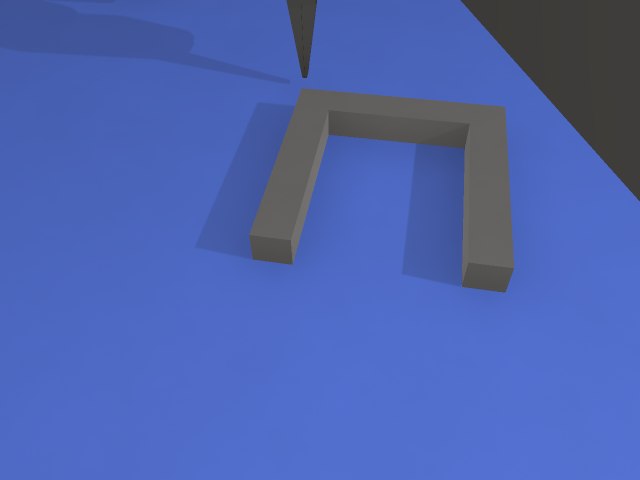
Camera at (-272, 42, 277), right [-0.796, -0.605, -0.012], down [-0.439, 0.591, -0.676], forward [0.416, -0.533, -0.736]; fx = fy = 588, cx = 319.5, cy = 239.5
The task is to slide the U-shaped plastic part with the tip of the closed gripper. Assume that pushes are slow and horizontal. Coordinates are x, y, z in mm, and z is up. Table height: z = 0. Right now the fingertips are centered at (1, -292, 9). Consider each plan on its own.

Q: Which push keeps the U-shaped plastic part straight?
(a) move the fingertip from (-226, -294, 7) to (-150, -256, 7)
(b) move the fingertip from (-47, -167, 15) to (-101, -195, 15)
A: (a)
